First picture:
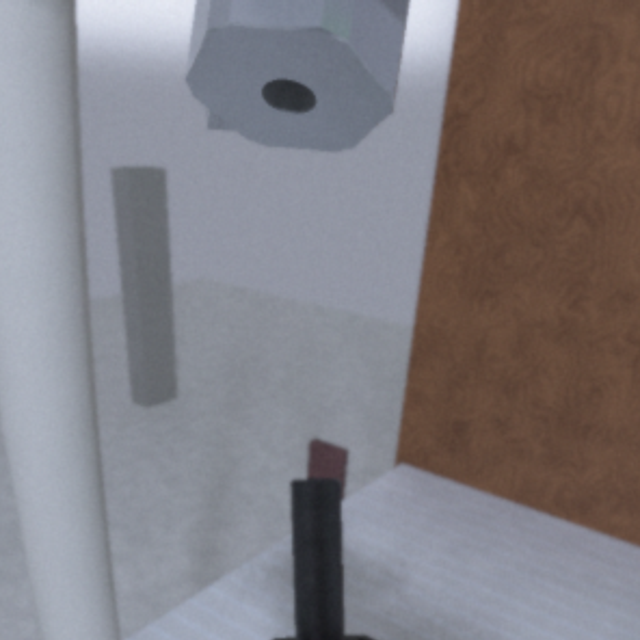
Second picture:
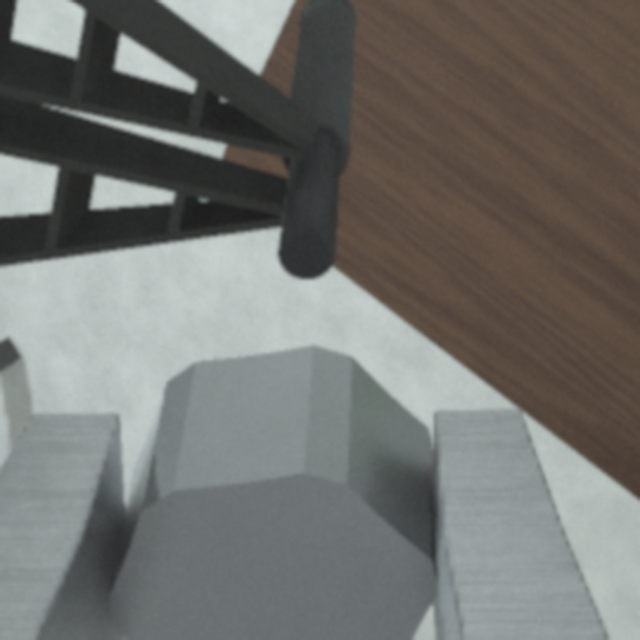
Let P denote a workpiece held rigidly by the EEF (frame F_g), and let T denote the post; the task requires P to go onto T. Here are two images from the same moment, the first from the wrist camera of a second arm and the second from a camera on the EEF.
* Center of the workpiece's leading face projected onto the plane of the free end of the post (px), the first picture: (300,478)
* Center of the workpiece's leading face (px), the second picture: (284,460)
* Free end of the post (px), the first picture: (315,478)
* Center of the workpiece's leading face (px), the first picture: (289,97)
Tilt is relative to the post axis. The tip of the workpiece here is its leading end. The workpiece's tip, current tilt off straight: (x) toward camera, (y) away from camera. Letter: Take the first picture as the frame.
x
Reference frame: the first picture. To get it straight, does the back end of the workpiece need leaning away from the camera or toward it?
Toward the camera
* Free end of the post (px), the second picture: (306,255)
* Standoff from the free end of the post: 58.4 mm
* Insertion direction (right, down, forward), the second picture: [-0.01, -0.31, 0.95]
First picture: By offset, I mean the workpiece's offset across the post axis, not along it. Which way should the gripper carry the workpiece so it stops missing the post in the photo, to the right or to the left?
It should carry it to the right.
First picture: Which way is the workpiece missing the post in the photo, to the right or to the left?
It's missing it to the left.
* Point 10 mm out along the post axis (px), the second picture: (303,285)
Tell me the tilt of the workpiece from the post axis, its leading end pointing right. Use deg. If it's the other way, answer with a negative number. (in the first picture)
-10
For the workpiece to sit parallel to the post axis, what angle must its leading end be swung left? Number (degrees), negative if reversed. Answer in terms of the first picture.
-10
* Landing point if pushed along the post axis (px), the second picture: (305,239)
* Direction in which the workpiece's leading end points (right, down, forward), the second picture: [0.00, -0.48, 0.88]
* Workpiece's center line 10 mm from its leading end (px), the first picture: (298,30)
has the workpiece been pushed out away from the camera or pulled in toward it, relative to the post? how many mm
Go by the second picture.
pulled in toward the camera, 2.5 mm
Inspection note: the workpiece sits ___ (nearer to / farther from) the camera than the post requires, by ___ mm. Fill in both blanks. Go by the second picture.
Nearer to, 2.5 mm
